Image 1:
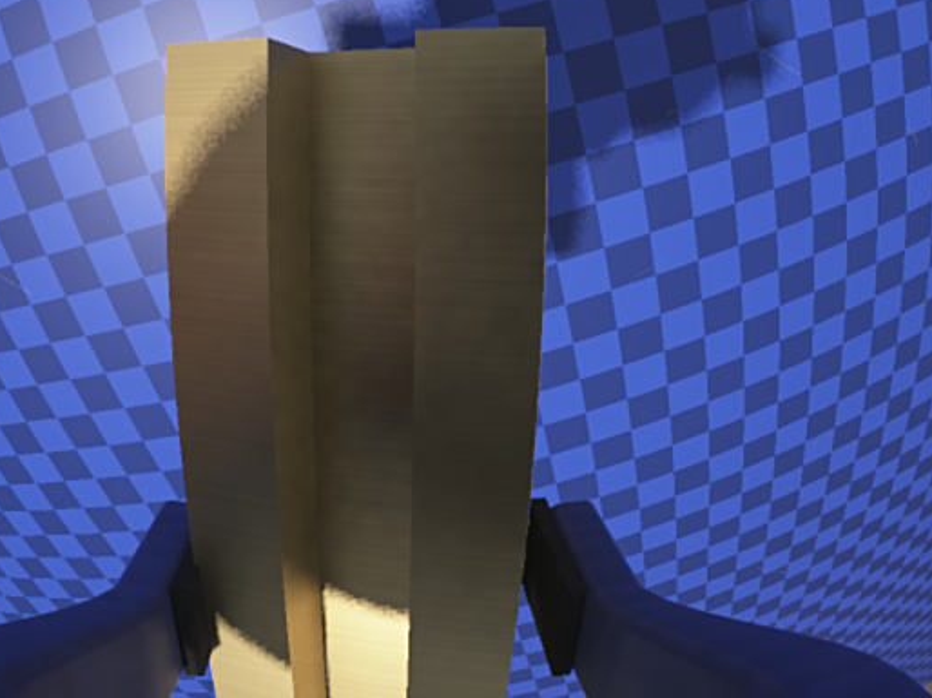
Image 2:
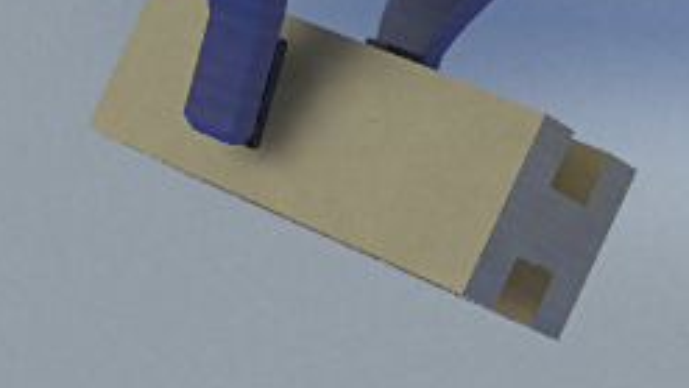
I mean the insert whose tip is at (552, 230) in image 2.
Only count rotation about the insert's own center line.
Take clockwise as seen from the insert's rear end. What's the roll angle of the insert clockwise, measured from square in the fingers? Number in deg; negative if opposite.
-15
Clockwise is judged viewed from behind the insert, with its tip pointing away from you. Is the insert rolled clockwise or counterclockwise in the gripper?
Counterclockwise
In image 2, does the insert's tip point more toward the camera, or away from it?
Toward
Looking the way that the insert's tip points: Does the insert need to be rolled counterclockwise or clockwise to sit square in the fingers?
Clockwise
